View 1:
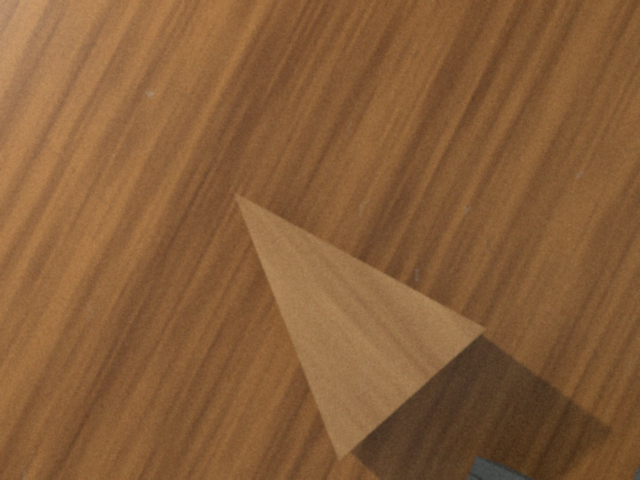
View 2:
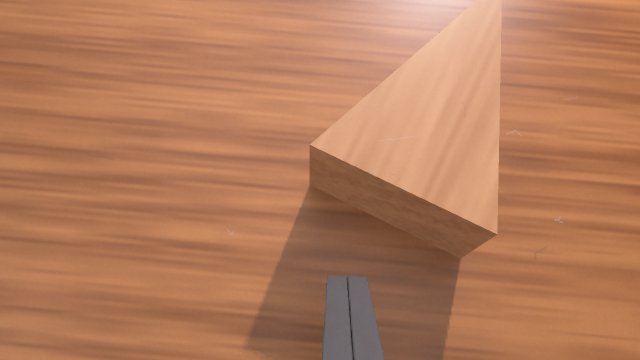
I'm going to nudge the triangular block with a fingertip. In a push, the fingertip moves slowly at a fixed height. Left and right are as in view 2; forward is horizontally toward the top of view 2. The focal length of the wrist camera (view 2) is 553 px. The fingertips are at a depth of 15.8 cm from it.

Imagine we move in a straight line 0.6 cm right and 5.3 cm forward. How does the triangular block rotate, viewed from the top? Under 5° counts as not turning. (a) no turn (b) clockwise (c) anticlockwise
b

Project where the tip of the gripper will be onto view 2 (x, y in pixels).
[361, 122]

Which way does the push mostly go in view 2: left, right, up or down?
up
